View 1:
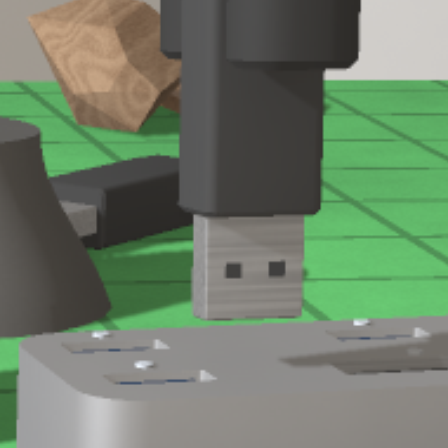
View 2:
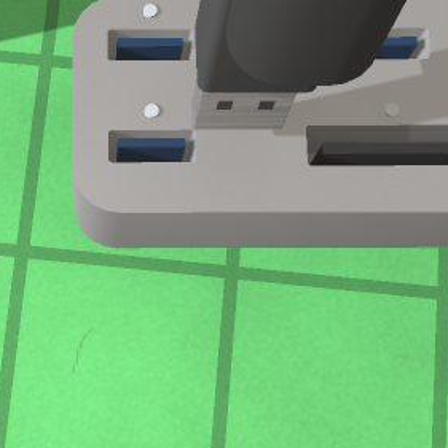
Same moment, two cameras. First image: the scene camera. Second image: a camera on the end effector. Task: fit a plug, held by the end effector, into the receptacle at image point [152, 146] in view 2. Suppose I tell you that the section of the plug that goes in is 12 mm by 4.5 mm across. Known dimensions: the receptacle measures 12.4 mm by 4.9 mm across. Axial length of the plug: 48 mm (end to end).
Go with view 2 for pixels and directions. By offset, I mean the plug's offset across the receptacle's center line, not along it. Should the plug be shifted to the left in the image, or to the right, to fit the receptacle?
It should be shifted to the left.
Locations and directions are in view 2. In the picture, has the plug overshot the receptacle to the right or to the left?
It has overshot to the right.
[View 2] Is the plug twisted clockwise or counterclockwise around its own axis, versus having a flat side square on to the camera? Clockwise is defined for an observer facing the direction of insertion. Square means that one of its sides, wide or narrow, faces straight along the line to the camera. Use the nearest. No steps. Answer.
counterclockwise
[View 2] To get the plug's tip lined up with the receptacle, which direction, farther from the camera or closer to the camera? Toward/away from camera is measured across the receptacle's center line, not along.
closer
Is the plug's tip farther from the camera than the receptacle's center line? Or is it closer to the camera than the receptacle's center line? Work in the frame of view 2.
farther
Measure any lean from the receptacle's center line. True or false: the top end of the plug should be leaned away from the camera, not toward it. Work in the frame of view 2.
False
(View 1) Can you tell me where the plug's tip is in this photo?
[246, 316]
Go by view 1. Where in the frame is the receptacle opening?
[159, 377]
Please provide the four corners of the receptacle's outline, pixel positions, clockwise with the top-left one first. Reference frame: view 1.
[101, 374], [203, 369], [218, 379], [114, 385]
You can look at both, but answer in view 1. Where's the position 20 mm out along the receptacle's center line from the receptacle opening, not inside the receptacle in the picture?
[166, 203]
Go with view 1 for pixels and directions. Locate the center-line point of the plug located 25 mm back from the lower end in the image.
[251, 97]
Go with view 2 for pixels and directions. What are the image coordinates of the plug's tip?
[236, 115]
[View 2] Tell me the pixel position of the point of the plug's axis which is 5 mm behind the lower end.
[243, 93]
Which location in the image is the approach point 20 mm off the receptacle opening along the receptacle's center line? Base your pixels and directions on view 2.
[165, 68]
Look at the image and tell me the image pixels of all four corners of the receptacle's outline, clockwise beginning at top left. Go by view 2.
[108, 130], [195, 129], [196, 162], [108, 162]
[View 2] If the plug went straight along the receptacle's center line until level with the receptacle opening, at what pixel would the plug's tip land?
[228, 137]
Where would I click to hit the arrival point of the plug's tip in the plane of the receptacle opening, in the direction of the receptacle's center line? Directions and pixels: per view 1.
[244, 370]
